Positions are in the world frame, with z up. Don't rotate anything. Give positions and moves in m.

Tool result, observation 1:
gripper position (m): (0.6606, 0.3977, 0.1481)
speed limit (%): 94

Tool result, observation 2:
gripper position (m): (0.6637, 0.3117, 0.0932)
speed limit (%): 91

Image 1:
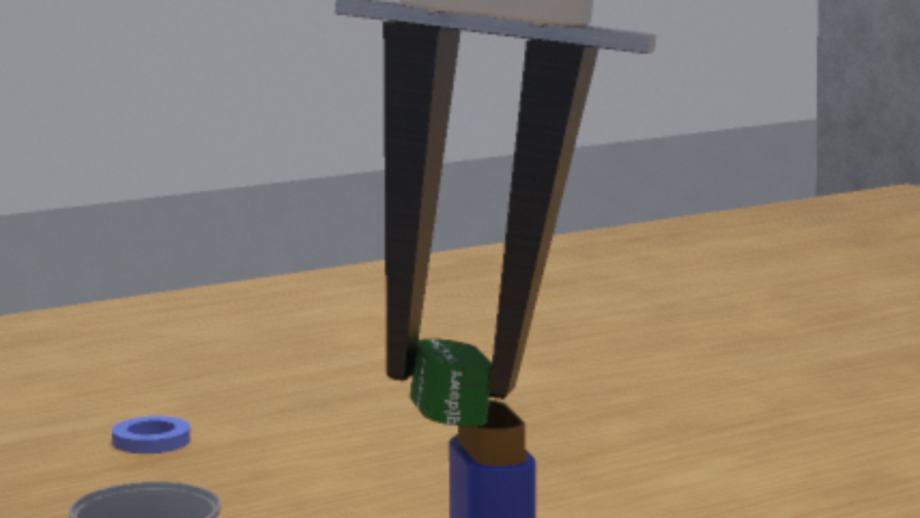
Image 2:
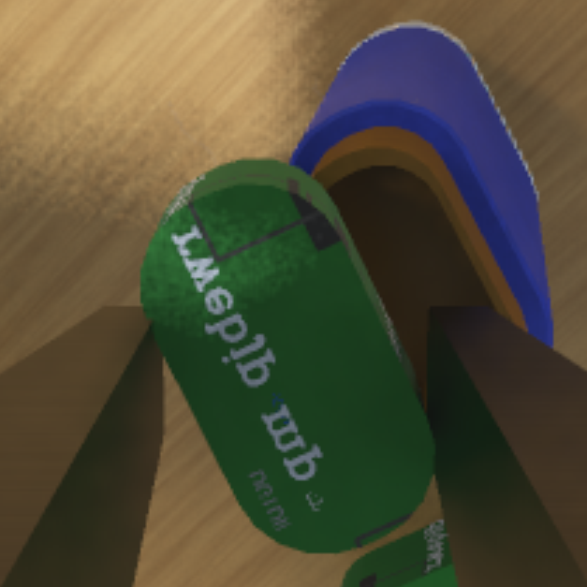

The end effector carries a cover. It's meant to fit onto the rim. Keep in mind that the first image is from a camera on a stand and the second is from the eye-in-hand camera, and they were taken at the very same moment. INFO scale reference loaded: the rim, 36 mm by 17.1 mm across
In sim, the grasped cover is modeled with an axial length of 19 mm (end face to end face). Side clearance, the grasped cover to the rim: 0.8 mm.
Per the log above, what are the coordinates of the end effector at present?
(0.6637, 0.3117, 0.0932)
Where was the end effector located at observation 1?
(0.6606, 0.3977, 0.1481)
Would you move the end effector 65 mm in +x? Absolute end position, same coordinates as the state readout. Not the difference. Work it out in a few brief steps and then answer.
Now at (0.6637, 0.3117, 0.0932)
Move by (0.0650, 0.0000, 0.0000)
x: 0.6637 + 0.0650 = 0.7287
y: 0.3117 + 0.0000 = 0.3117
z: 0.0932 + 0.0000 = 0.0932
Answer: (0.7287, 0.3117, 0.0932)
